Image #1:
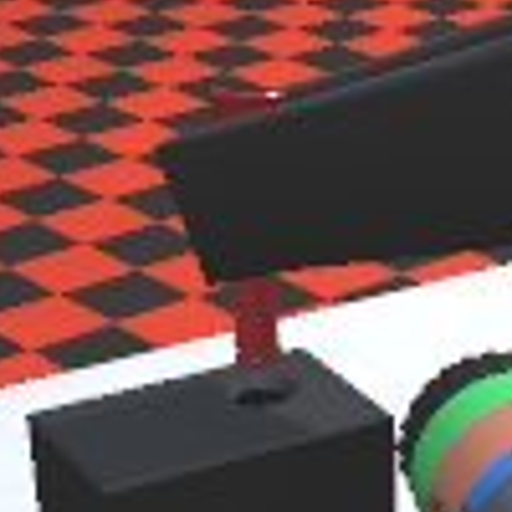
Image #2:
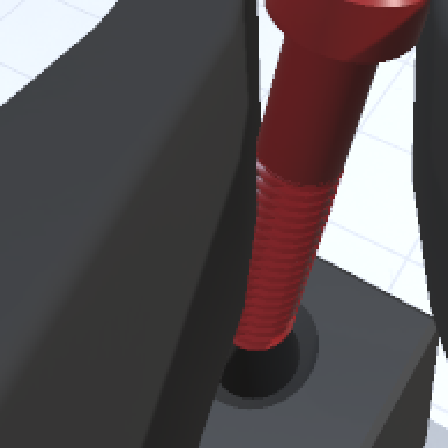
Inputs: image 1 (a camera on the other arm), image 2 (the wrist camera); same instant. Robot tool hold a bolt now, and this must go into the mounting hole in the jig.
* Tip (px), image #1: [257, 361]
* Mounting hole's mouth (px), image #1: [260, 389]
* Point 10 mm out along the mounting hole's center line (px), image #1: [257, 333]
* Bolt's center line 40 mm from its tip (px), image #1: [248, 110]
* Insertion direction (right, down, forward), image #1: [-0.01, 0.84, 0.55]
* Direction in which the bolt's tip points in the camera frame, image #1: [0.00, 0.95, 0.31]
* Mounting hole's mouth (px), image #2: [254, 345]
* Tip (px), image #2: [252, 316]
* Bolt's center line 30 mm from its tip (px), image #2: [322, 80]
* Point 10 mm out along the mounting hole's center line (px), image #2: [249, 289]
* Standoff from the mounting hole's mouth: 5 mm
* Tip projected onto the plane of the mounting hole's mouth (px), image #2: [255, 342]
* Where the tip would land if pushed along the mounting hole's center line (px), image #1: [259, 389]
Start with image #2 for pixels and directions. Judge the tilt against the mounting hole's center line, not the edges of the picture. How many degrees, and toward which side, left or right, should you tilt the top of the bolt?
14 degrees, left
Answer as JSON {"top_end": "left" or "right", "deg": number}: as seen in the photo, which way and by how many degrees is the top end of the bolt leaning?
{"top_end": "right", "deg": 14}
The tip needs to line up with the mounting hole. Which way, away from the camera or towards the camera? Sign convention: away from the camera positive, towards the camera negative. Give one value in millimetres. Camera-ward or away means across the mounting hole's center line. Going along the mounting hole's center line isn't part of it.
0
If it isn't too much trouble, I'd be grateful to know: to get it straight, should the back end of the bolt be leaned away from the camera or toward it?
Toward
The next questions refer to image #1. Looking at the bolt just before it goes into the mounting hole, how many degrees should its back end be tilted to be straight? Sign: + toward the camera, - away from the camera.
+15°
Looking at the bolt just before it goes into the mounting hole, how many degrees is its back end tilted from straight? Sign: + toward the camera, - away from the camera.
-15°
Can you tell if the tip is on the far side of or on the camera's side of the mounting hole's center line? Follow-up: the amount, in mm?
0 mm
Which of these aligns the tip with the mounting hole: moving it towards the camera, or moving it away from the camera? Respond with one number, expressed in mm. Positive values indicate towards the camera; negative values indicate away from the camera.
0
